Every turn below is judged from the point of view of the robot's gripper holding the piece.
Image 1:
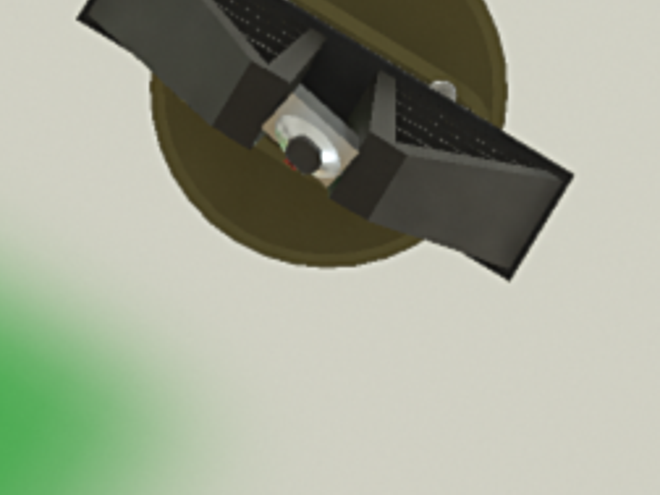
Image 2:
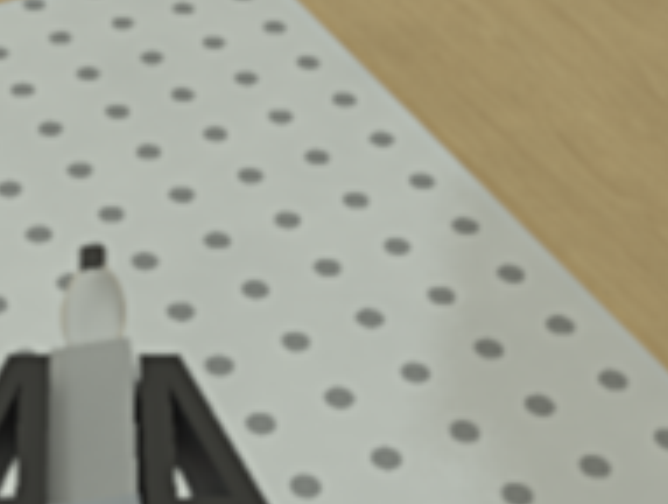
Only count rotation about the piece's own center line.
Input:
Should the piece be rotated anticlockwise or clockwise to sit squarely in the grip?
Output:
Clockwise

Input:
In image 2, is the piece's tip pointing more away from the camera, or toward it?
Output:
Away

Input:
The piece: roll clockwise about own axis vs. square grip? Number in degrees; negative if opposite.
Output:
-11
